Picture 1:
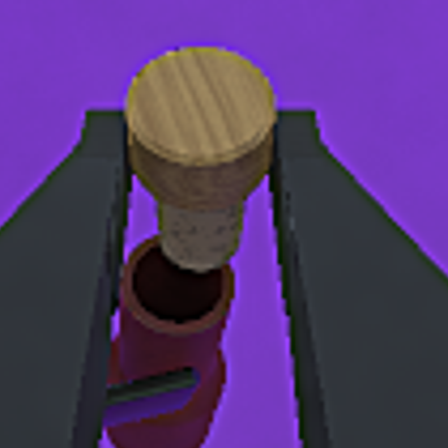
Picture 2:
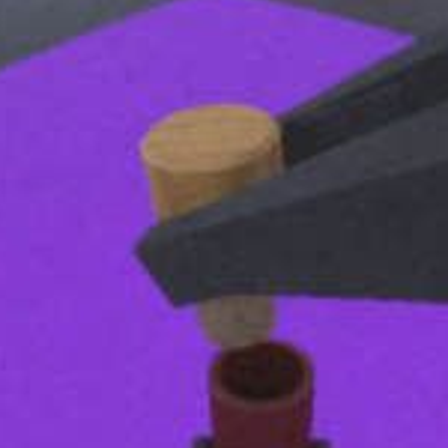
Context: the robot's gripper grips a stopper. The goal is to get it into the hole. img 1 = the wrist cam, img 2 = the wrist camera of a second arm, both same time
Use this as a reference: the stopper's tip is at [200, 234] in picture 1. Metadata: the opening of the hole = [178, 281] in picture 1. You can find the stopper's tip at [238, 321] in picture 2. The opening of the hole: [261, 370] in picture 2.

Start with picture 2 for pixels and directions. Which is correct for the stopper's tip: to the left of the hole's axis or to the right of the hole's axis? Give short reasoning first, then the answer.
Leading end at [238, 321], hole at [261, 370]
Gap along the axis ≈ 7.7 mm
Pushed straight in, it lands at [239, 352]
Its miss has a component of 21.3 px to the left
Scale that way ≈ 5.21 px/mm
Offset = 21.3 / 5.21 = 4.1 mm
Answer: left
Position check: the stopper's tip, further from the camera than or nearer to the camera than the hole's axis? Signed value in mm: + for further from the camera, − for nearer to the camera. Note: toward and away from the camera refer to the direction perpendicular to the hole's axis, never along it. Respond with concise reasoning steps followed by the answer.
Picture 2: leading end at [238, 321], hole at [261, 370]
Picture 1: leading end at [200, 234], hole at [178, 281]
Let g be the gap along the axis, d the offset away from picture 2's camera, and s the offset to the right in picture 2
s ≈ -4.1 mm
In picture 2 it looks 9.3 mm out along the axis: 0.73 g + 0.68 d + 0.01 s = 9.3
In picture 1 it looks 2.7 mm across the axis (right is positive): 0.87 d + 0.5 s = 2.7
Solving: g = 7.7 mm, d = 5.5 mm
Answer: 5.5
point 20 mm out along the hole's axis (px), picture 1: [185, 233]
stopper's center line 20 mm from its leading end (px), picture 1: [200, 174]
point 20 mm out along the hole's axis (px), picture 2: [260, 285]
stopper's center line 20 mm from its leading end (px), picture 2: [224, 235]
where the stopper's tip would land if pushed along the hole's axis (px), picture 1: [197, 252]
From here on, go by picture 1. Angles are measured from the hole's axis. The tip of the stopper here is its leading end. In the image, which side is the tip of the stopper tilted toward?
Right
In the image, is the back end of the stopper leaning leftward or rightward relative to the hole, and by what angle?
Leftward, 5°
